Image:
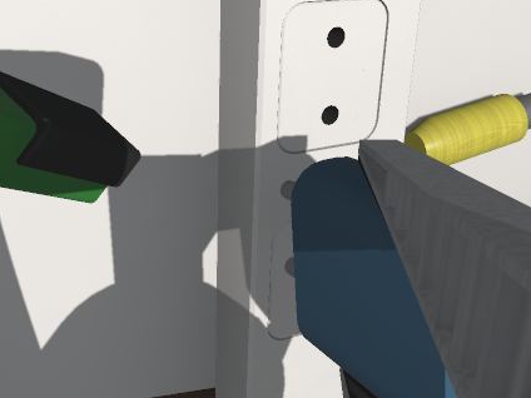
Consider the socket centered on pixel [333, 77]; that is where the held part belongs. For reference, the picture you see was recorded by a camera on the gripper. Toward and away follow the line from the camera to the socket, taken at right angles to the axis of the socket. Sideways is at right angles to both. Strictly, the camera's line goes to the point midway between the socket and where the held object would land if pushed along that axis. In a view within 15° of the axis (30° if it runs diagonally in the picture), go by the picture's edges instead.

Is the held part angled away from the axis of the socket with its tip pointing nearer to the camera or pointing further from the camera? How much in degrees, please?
6° further
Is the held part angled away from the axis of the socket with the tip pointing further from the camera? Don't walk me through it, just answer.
yes
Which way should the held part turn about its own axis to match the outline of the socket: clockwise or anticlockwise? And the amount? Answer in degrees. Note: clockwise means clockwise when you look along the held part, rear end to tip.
1° clockwise
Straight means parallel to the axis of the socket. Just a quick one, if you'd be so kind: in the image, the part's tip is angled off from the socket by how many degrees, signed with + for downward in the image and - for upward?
+7°
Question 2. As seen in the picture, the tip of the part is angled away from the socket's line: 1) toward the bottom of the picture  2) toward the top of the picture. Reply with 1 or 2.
1
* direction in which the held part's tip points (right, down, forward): [-0.41, -0.19, 0.89]
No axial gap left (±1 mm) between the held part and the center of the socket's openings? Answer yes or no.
no
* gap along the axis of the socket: 8.5 mm
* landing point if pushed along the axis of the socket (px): (272, 212)
